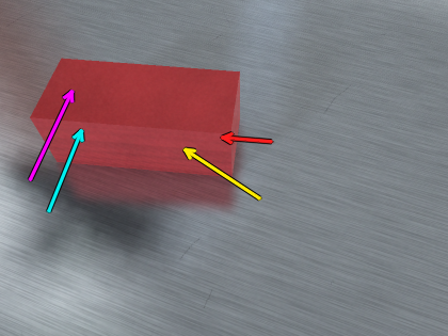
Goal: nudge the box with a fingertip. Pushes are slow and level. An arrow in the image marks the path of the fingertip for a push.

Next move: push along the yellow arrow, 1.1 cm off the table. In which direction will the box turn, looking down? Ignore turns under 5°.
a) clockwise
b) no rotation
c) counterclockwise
c
